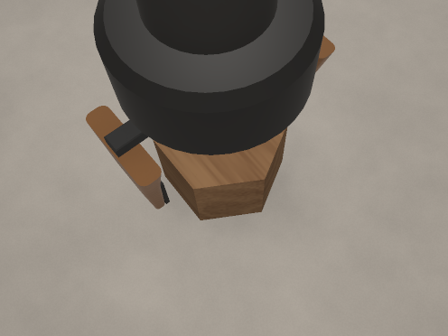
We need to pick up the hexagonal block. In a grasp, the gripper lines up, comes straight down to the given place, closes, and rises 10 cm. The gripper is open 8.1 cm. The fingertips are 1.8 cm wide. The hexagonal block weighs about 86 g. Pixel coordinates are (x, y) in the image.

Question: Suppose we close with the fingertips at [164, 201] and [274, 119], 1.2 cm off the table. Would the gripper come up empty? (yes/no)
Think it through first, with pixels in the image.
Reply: Way in: clear.
The fingers overlap it by 3.3 cm from their tips.
Width at the pads: 6.0 cm
Once gripped, the pads press on it head-on.
Weight: about 86 g
Center of mass: [222, 151], 0.1 cm horizontally from the middle of where it's gripped
The pads can hold that.
Answer: no
